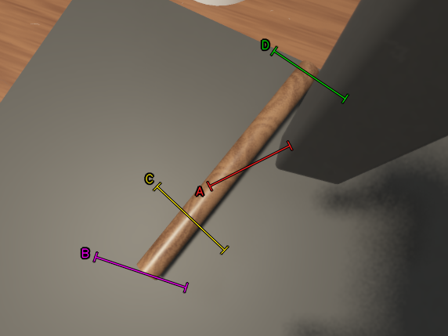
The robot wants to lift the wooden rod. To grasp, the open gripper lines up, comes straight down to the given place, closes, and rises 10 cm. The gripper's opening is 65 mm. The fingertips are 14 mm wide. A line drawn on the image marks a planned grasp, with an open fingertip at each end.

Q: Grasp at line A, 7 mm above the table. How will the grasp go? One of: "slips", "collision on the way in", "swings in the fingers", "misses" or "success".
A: collision on the way in
